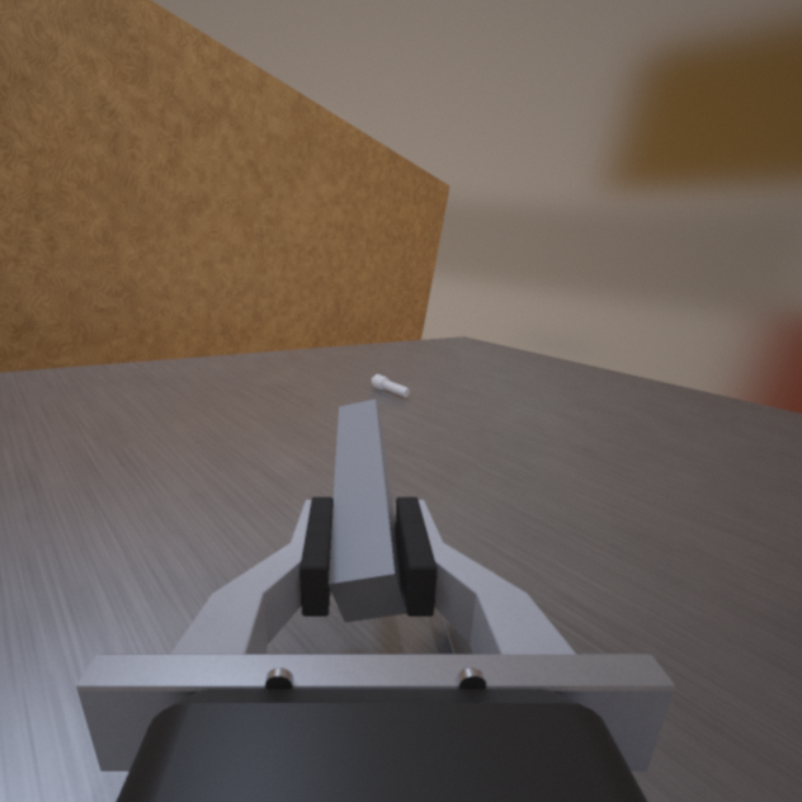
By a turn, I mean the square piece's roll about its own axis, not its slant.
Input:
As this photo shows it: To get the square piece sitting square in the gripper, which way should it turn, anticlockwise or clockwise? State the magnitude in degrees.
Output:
Clockwise, 14°
